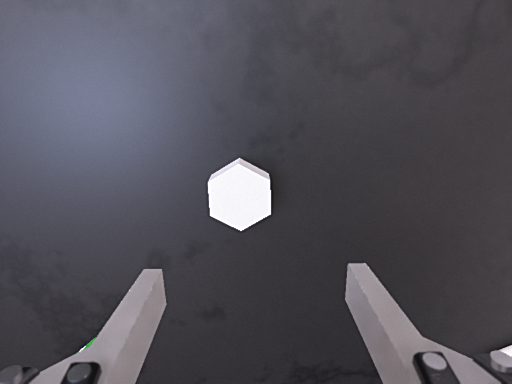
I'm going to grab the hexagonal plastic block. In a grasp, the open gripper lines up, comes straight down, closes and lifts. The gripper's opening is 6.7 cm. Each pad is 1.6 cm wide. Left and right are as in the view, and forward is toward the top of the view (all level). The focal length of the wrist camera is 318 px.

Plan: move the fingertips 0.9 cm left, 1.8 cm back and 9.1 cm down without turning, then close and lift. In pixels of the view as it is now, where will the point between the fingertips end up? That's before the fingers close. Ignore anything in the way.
[240, 228]

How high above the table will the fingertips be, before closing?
0.4 cm

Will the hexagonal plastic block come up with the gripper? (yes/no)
no

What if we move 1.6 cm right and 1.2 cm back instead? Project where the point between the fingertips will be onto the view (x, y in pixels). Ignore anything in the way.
[297, 310]

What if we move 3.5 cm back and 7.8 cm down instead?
[253, 260]

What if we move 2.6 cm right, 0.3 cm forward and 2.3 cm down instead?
[315, 246]

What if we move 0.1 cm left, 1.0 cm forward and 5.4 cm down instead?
[251, 207]

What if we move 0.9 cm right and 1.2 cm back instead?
[279, 311]

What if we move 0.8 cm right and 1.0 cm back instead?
[275, 306]

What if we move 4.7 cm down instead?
[254, 230]

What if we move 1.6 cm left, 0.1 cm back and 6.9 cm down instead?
[225, 216]
